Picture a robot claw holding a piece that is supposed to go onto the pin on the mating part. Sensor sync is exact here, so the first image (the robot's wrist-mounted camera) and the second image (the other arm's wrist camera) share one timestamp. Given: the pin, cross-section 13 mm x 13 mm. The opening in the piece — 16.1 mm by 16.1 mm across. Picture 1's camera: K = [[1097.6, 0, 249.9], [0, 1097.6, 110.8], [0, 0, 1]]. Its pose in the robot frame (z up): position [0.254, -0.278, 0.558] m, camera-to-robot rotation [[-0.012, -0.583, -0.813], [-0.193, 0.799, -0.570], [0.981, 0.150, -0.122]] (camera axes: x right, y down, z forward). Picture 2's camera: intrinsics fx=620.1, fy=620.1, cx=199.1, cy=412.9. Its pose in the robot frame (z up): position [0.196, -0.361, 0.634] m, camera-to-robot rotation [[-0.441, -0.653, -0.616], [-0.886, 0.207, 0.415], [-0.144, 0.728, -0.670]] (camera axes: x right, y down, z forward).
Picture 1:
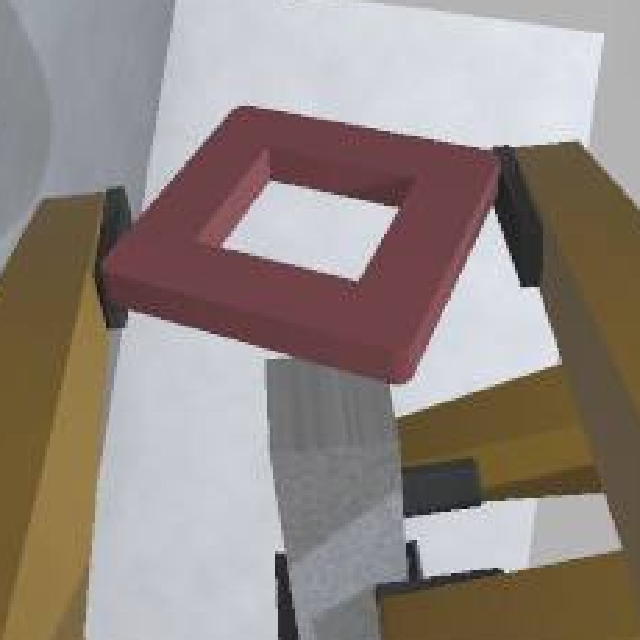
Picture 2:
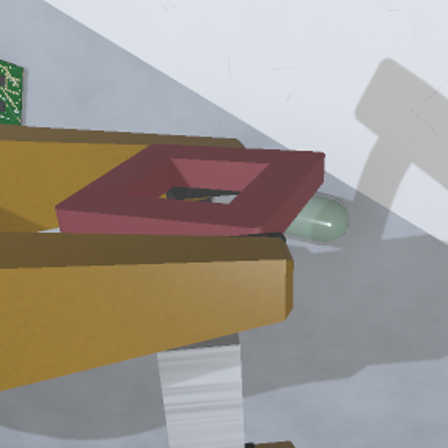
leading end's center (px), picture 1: (311, 243)
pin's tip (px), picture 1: (328, 398)
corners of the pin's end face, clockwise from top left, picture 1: (265, 359), (383, 347), (399, 441), (269, 453)
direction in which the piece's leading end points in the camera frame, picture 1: [0.08, 0.84, 0.53]
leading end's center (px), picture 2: (199, 208)
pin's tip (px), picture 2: (196, 328)
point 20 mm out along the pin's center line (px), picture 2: (185, 205)
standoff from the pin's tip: 19 mm
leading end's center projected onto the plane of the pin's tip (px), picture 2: (208, 327)
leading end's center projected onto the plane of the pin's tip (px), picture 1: (327, 384)

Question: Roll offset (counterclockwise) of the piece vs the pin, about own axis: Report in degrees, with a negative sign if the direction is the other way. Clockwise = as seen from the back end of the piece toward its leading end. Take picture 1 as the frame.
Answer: -26.8

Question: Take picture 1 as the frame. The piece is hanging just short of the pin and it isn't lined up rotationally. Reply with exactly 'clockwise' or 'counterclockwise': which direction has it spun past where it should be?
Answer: clockwise

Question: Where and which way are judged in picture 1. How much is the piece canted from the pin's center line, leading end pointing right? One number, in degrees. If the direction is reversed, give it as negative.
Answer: -2.1

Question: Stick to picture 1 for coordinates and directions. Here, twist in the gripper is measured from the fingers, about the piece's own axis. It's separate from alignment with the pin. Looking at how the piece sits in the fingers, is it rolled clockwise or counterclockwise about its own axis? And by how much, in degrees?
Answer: clockwise, 26.8°

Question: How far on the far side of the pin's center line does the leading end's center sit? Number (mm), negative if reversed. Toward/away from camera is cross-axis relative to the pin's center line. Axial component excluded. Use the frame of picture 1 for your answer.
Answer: 2

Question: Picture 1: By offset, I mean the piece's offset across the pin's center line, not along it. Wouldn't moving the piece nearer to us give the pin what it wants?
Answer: Yes
